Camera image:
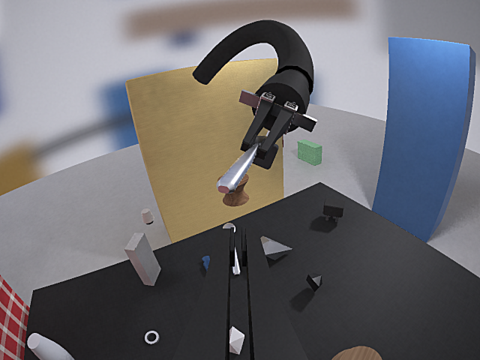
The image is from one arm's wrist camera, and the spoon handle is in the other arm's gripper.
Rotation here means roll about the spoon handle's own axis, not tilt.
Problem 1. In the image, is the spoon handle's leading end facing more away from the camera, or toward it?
toward

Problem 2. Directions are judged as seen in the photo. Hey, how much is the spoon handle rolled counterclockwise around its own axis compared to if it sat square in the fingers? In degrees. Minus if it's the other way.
18

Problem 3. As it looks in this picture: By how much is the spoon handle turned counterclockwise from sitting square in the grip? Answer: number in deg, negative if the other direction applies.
18
